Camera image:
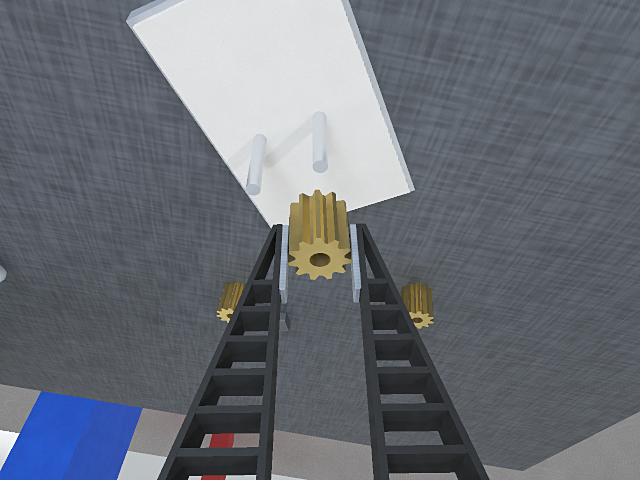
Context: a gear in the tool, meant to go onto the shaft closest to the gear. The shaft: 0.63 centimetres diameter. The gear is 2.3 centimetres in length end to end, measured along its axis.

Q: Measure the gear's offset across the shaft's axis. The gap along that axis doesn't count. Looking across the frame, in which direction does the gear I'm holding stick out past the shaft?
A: To the left.
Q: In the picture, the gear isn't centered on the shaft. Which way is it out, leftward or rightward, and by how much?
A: Leftward, 0.9 mm
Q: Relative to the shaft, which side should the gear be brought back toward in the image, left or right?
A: Right
